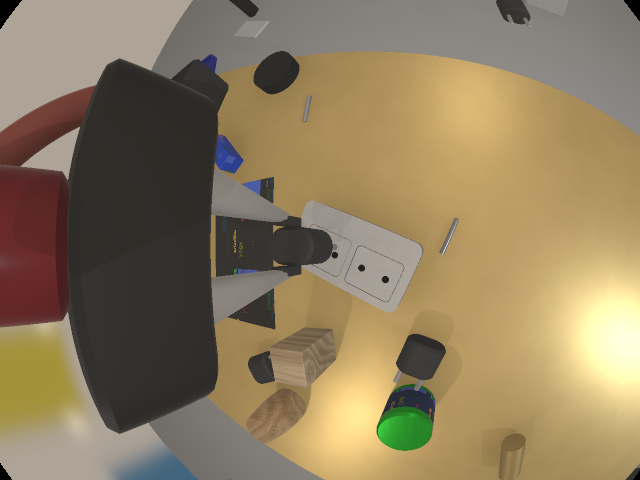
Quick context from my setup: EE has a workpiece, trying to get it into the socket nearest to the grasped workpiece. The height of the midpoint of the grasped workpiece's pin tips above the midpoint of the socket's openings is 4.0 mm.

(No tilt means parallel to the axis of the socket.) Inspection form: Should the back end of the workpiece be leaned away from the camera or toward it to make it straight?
The back end should be leaned 2.3° toward the camera.

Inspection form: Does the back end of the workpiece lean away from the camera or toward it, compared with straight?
The back end leans 2.3° away from the camera.

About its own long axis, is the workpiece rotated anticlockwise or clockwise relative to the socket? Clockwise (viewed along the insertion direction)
Anticlockwise

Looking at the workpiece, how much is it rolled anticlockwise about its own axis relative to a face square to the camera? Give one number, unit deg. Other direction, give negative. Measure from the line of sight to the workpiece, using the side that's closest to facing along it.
1.2

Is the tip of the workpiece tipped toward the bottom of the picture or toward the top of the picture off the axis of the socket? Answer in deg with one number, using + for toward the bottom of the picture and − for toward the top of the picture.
1.4
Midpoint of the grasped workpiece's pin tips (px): (323, 246)
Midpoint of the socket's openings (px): (324, 249)
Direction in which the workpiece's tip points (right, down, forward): [0.48, 0.01, 0.88]
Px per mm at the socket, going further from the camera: 1.2
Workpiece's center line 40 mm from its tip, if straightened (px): (294, 247)
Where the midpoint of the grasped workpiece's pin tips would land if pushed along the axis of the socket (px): (325, 246)
